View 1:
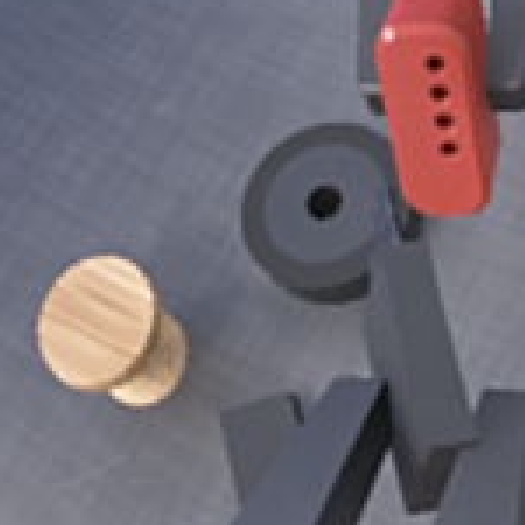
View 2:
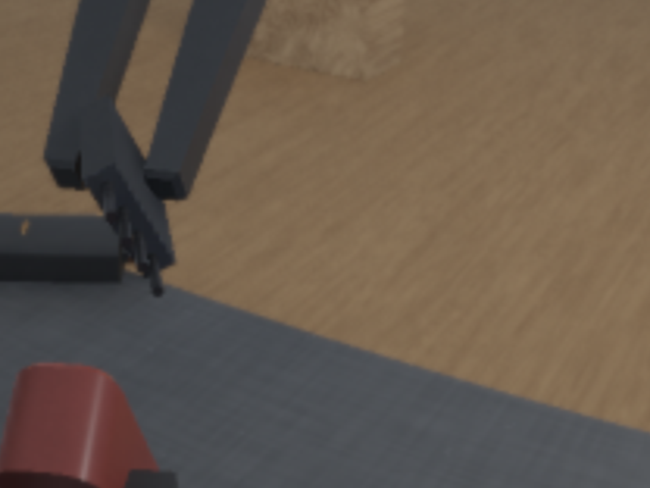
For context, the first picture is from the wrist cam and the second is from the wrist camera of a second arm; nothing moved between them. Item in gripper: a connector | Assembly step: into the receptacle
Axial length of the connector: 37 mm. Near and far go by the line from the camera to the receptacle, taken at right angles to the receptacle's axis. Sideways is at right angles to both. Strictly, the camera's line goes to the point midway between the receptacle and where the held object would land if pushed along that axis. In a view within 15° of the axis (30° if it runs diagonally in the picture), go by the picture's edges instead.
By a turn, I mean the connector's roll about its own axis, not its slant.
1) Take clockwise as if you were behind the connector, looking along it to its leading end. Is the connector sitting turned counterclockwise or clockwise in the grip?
clockwise
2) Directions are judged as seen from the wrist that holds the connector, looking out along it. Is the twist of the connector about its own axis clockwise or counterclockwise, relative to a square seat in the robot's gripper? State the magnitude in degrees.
24° clockwise
